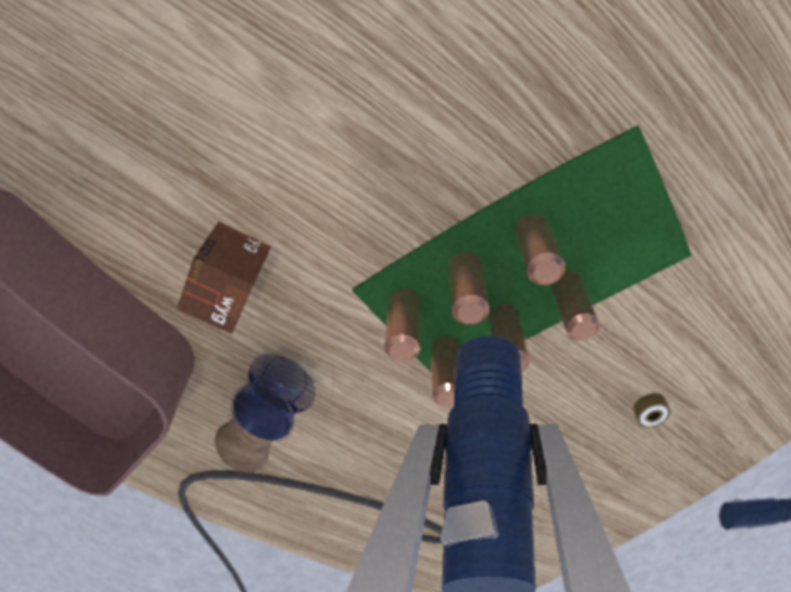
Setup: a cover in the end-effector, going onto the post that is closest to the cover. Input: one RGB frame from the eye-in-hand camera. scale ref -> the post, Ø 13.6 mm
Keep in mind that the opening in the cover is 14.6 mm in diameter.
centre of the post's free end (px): [471, 313]
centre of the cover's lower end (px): [488, 358]
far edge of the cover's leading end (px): [491, 378]
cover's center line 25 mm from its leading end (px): [488, 420]
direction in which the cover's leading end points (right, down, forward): [-0.01, -0.75, 0.66]
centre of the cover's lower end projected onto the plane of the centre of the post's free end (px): [482, 313]

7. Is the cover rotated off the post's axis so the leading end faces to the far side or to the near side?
near side

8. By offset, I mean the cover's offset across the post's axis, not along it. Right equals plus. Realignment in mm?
-4 mm

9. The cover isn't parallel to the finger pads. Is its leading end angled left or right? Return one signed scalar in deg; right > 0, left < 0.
0
